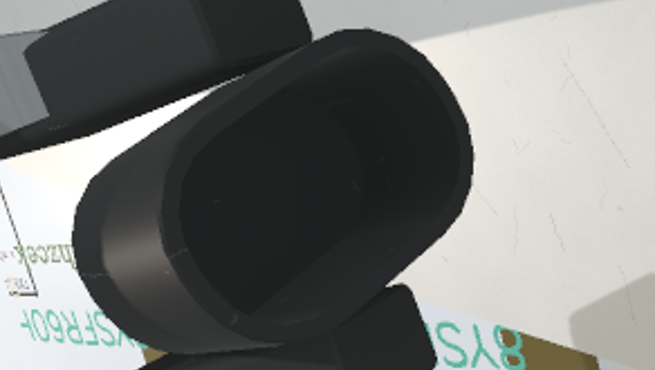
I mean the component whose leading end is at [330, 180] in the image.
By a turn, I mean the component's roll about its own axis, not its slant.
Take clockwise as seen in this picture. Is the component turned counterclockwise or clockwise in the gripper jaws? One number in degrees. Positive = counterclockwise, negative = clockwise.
15
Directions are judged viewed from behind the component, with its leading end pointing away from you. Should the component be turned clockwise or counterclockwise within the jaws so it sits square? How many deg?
Counterclockwise, 15°
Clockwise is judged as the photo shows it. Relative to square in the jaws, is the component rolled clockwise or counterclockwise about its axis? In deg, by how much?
Counterclockwise, 15°
